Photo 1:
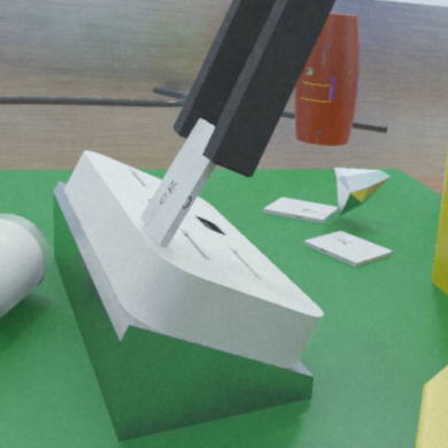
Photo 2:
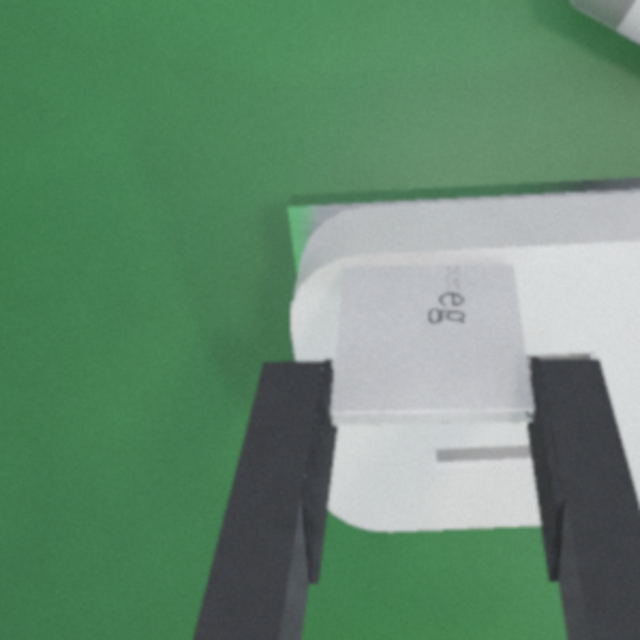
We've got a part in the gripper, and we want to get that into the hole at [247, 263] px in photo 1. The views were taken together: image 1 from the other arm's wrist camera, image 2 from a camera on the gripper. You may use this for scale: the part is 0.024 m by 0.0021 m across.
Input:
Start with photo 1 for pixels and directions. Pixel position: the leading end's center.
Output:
(152, 232)

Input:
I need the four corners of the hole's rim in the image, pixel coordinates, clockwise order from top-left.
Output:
(230, 248), (237, 250), (266, 280), (258, 277)

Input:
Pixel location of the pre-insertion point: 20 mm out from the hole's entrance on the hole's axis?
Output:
(278, 205)

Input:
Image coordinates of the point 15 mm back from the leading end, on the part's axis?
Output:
(181, 183)

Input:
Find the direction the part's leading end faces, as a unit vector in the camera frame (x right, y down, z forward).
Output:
[-0.51, 0.86, -0.04]

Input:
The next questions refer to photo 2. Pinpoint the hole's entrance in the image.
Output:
(511, 455)

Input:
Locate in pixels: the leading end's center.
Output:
(428, 270)

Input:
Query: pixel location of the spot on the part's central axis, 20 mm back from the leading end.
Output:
(431, 356)

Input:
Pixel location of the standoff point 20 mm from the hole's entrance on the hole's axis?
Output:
(520, 541)

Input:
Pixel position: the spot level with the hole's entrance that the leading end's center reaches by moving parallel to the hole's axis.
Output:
(428, 266)

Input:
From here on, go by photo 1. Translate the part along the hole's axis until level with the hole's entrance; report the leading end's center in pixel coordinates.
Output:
(149, 237)

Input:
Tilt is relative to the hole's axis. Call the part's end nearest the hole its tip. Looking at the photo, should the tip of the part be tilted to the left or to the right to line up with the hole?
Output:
To the right.

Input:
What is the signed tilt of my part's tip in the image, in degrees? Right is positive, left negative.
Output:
-3.3°

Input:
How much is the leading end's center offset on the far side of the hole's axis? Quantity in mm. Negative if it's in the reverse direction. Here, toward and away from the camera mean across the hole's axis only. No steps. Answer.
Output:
-26

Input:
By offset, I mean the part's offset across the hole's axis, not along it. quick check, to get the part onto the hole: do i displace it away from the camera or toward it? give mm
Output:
away from the camera, 26 mm

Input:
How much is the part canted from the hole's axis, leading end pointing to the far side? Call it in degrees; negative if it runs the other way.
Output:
-1.8

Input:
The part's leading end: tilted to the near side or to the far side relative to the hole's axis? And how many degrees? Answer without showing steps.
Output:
1.8° to the near side
